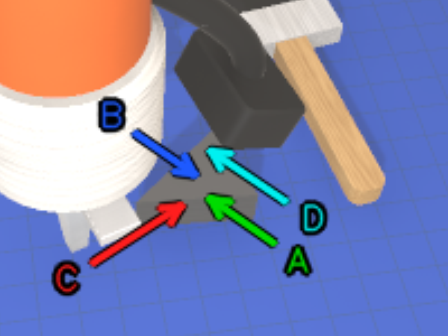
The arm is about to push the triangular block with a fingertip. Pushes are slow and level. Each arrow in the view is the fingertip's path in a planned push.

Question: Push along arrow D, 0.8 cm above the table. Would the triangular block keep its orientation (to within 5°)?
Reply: No.
